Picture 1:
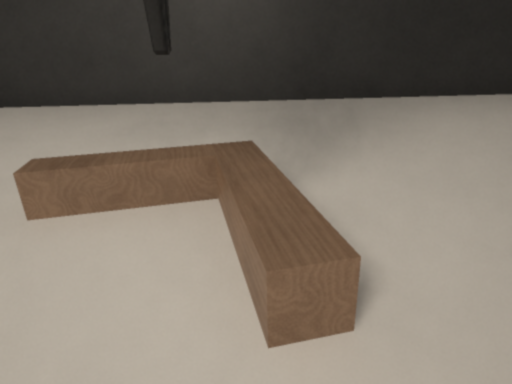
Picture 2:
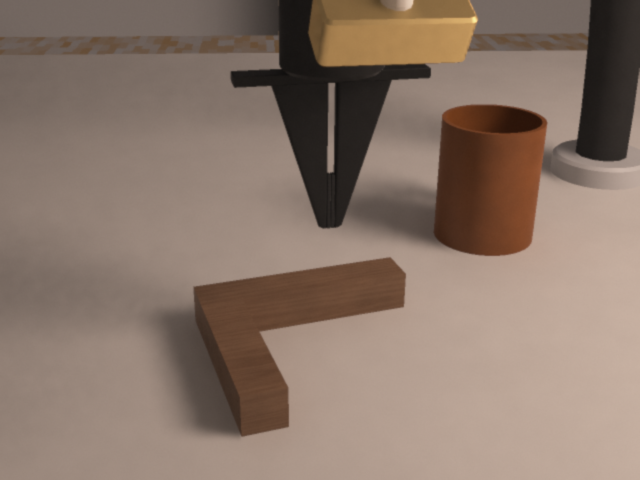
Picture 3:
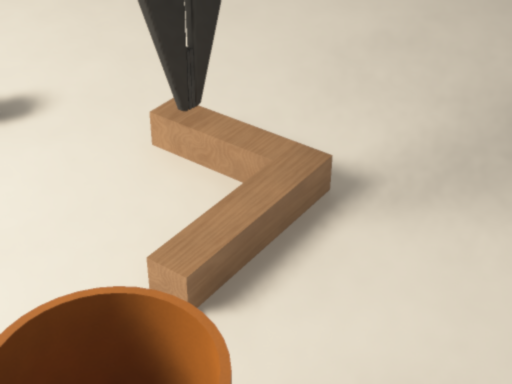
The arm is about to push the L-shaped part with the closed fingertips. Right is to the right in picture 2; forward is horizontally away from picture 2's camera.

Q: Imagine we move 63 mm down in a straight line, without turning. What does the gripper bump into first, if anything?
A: Nothing
